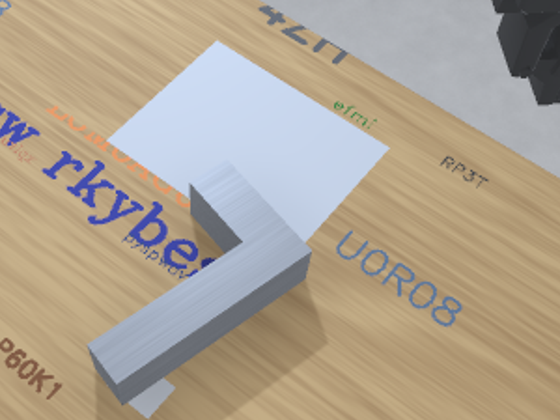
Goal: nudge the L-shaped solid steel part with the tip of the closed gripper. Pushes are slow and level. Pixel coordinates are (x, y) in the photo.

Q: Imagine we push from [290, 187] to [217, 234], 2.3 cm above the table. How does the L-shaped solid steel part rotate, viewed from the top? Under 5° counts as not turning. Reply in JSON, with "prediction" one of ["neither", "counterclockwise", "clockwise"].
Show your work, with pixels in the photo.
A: In the photo, it goes mostly left.
The center of mass is at [212, 282]. Projected to the push's height, it's at [212, 272].
The push's line passes above the center of mass.
Pushing left, above the center of mass, turns it counterclockwise.
Answer: {"prediction": "counterclockwise"}
